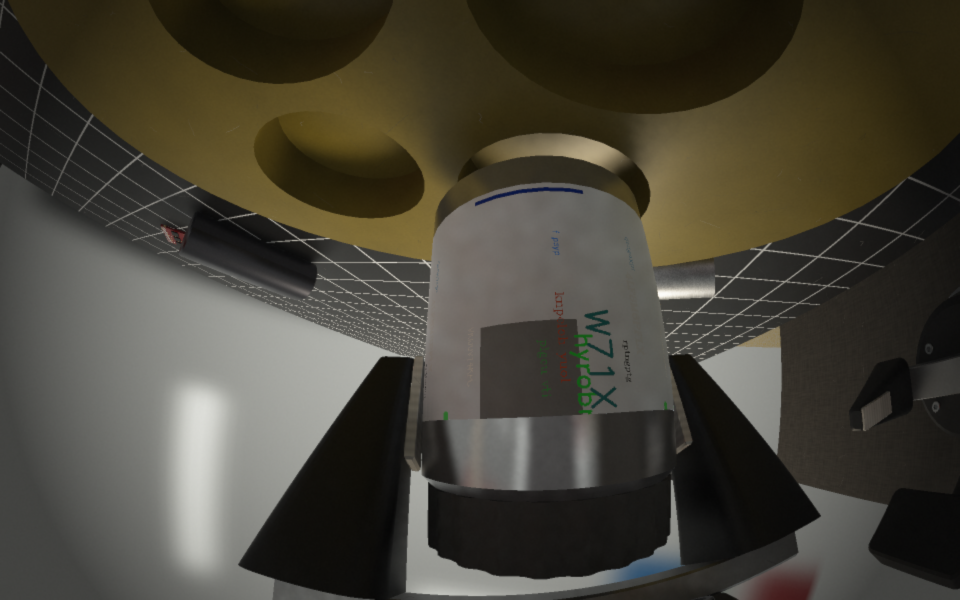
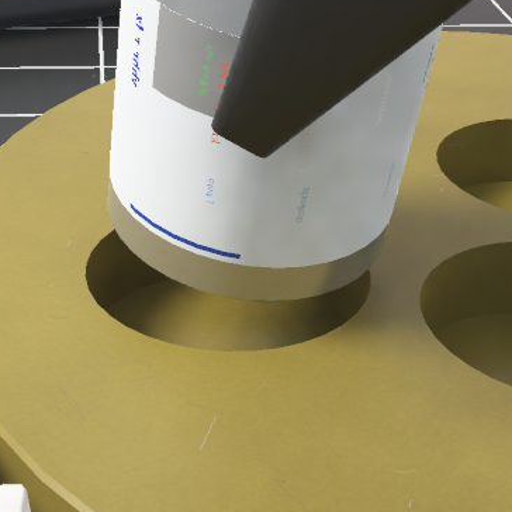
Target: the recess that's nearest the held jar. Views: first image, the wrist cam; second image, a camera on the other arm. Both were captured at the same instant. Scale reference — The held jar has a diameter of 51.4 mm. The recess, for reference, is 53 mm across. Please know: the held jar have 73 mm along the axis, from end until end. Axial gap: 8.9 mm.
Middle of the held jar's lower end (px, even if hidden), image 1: (536, 221)
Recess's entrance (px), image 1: (553, 200)
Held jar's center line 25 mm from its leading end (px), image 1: (543, 314)
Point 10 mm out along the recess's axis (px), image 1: (551, 232)
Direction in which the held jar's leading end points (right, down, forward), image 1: [0.01, -0.93, 0.38]
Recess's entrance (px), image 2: (228, 269)
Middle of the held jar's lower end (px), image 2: (246, 217)
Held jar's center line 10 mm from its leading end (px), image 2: (253, 173)
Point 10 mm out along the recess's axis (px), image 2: (230, 222)
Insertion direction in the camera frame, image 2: [-0.03, 0.84, 0.54]
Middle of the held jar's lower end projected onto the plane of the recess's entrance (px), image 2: (244, 259)
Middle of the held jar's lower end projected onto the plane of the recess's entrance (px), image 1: (538, 193)
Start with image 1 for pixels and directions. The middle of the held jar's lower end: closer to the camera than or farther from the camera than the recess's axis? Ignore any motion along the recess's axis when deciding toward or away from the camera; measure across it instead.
Closer
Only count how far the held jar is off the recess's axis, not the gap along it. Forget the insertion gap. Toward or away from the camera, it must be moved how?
Away from the camera
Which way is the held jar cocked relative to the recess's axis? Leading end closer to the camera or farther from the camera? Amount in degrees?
5° farther
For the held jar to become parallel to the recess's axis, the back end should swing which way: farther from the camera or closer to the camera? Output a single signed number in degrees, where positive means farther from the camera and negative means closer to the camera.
5
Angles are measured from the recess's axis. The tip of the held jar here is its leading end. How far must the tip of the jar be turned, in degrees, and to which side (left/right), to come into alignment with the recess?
8 degrees, right
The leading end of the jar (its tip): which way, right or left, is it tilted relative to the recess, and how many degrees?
Left, 8°
